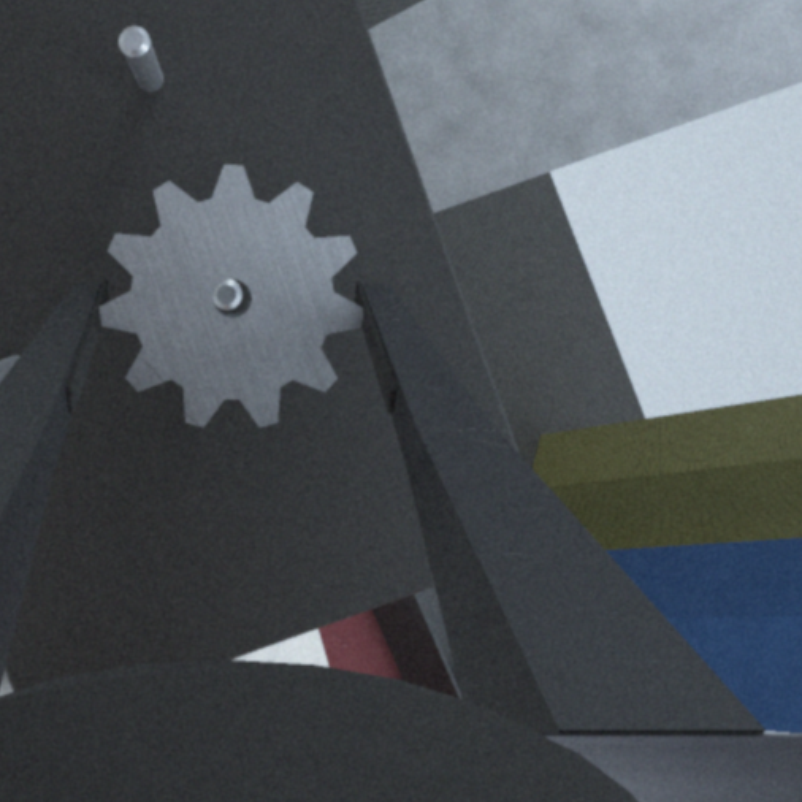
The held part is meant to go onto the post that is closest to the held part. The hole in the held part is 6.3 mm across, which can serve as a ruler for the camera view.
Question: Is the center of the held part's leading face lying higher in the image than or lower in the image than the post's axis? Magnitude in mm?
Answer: Lower, 0.1 mm
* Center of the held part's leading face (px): (231, 296)
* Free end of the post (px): (226, 294)
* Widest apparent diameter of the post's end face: 20 px
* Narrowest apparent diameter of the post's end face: 20 px
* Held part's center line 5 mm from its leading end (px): (231, 297)
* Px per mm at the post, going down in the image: 5.3

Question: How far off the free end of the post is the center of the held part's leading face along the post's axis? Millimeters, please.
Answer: Hard to tell when looking along the axis: roughly 5 to 20 mm. A side view would settle it.
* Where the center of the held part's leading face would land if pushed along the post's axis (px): (231, 295)
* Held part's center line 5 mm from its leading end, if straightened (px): (230, 297)
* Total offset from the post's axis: 0.9 mm
